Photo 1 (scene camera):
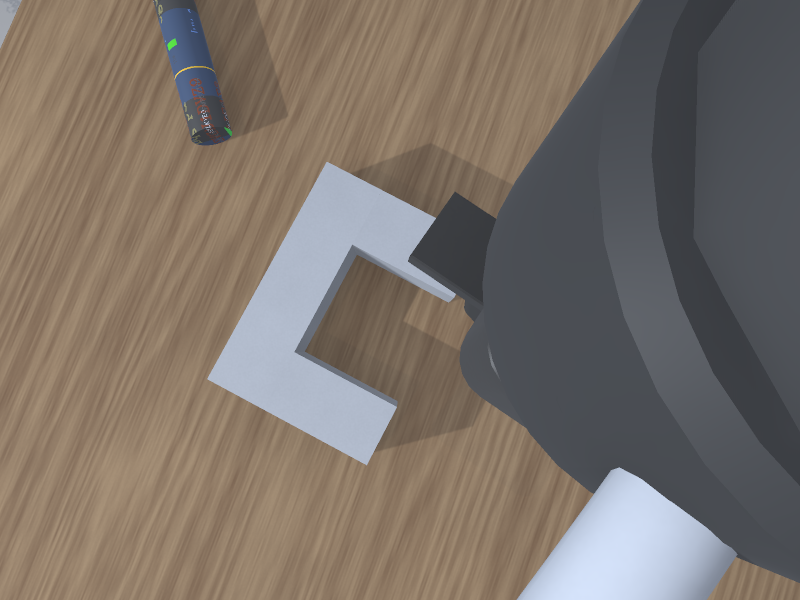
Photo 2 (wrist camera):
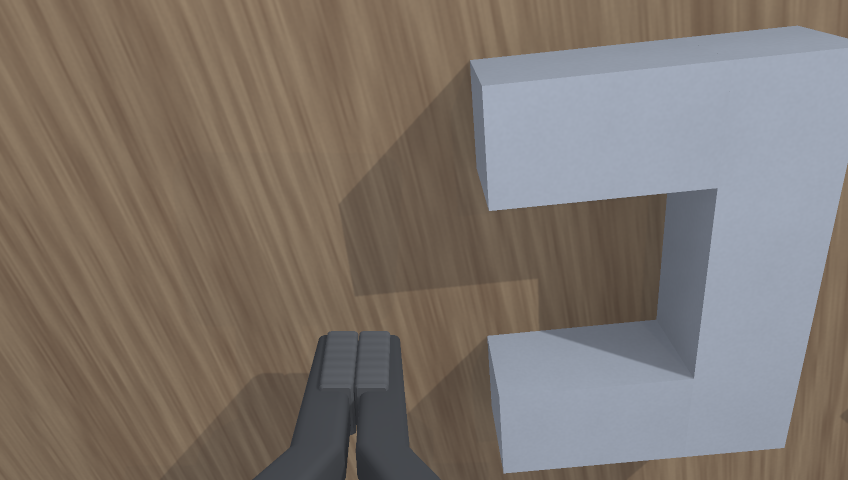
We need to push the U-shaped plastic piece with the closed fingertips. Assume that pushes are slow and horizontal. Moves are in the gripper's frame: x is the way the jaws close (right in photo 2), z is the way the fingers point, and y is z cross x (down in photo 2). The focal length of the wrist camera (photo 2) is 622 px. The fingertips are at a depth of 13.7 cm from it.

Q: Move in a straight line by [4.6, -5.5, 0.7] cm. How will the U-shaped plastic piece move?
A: It slides, and turns clockwise by about 25° (seen from above).
